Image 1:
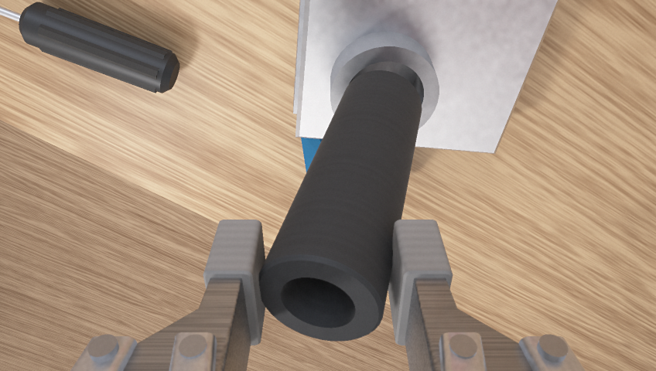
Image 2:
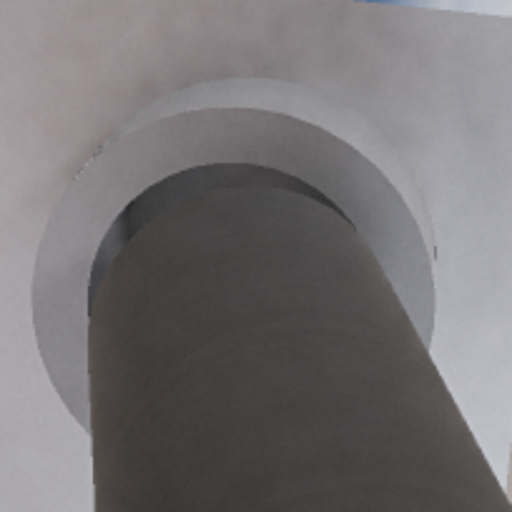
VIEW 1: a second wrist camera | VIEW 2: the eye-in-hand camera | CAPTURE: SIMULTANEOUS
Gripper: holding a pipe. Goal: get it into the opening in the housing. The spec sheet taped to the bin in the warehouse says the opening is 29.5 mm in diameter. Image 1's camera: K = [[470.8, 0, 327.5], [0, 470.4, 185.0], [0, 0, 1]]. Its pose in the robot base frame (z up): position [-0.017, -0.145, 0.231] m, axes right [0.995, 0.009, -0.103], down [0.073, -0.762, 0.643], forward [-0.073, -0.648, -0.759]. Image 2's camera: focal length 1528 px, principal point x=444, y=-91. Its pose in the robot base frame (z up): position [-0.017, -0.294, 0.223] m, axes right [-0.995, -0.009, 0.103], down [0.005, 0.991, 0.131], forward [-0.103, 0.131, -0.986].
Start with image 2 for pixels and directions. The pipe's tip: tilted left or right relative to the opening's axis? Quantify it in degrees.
Left, 13.9°

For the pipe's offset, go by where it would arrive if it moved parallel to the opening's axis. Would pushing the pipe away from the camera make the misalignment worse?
No

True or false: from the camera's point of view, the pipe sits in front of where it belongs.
True
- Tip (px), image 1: x=381, y=107
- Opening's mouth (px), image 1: x=384, y=97
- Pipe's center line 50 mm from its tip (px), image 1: x=353, y=192
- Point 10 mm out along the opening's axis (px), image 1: x=387, y=111
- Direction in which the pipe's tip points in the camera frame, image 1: [0.24, -0.61, 0.75]
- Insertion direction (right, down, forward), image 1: [0.00, -0.65, 0.76]
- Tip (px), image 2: x=242, y=332
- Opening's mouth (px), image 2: x=233, y=304
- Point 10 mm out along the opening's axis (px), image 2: x=219, y=344
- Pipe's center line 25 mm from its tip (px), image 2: x=278, y=460
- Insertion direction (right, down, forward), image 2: [0.00, -0.12, 0.99]
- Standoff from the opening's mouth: 7.1 mm
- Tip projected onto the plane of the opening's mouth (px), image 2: x=251, y=304
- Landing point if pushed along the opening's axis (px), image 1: x=379, y=97
